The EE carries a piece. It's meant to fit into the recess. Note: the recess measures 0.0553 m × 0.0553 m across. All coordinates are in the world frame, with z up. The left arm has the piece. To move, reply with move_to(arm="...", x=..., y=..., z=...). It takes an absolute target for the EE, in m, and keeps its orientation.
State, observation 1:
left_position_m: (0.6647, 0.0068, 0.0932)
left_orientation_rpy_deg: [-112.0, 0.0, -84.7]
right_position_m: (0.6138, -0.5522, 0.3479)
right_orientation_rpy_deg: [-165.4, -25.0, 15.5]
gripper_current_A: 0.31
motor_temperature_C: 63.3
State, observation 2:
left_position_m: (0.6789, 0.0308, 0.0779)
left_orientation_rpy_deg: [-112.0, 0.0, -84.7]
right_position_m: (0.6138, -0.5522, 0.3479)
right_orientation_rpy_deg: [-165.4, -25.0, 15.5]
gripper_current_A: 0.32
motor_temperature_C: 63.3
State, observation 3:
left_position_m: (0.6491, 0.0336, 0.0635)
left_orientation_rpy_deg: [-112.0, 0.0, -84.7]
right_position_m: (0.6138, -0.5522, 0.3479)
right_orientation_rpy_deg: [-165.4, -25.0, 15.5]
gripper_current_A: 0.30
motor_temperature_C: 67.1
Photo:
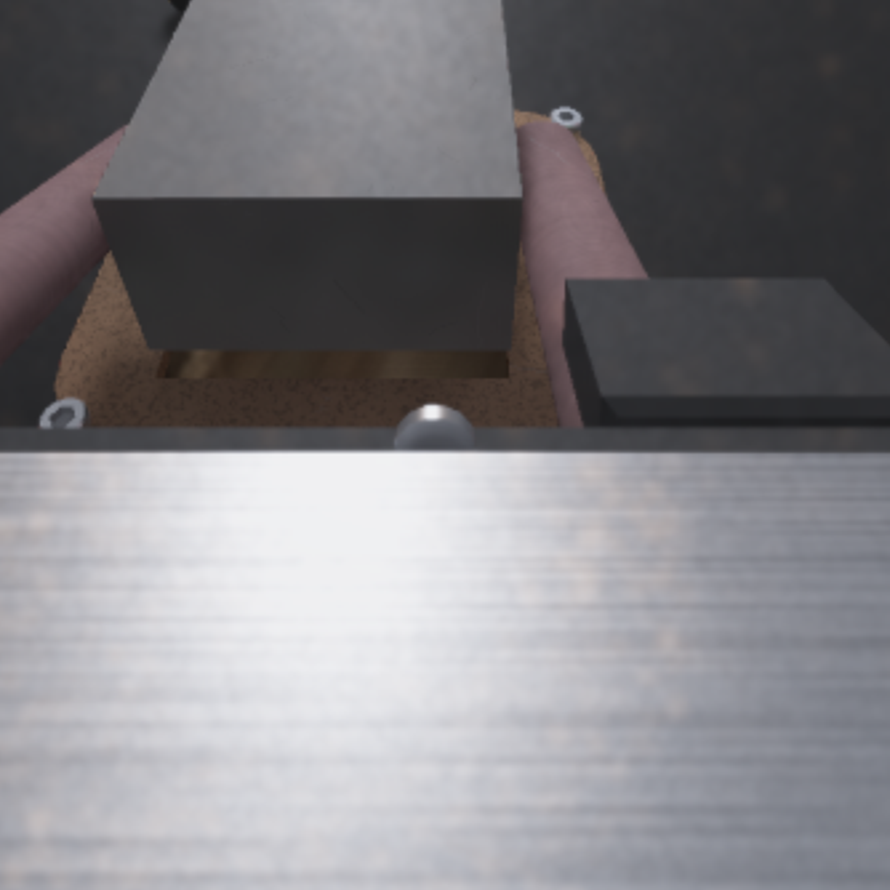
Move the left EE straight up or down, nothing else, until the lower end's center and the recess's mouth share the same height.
move_to(arm="left", x=0.6491, y=0.0336, z=0.0569)

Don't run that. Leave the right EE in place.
move_to(arm="right", x=0.6138, y=-0.5522, z=0.3479)

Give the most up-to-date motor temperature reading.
67.1 C

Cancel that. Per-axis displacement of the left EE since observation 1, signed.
(-0.0156, 0.0268, -0.0297)
